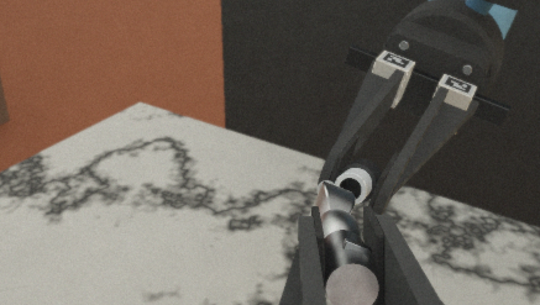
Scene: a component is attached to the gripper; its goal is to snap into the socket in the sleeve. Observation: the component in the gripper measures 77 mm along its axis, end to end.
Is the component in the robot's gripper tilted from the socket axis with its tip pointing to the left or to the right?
Left
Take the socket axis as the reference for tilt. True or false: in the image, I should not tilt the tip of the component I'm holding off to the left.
True
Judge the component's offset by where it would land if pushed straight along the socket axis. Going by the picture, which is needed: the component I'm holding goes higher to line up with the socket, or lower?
lower
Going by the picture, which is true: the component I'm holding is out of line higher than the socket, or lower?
higher
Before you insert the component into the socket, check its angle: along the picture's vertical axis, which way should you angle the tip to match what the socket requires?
Down
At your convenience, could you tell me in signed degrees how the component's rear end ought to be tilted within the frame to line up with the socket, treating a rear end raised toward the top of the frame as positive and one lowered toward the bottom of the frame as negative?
+4.6°
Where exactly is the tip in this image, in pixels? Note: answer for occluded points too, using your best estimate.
(326, 188)
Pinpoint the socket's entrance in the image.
(350, 189)
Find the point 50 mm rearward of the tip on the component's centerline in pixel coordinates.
(340, 242)
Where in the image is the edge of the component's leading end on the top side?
(326, 181)
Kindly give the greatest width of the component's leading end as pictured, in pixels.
14 px
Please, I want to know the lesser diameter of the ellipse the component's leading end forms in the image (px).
14 px
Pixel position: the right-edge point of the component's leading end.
(333, 188)
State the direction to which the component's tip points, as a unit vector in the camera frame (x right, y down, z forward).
[0.04, -0.16, 0.99]
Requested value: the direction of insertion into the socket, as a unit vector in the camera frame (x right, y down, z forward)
[0.35, -0.08, 0.93]
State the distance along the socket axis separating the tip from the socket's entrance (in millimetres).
6 mm
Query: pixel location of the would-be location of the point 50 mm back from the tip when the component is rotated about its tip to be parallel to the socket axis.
(280, 224)
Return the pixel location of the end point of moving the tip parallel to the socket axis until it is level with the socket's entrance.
(330, 184)
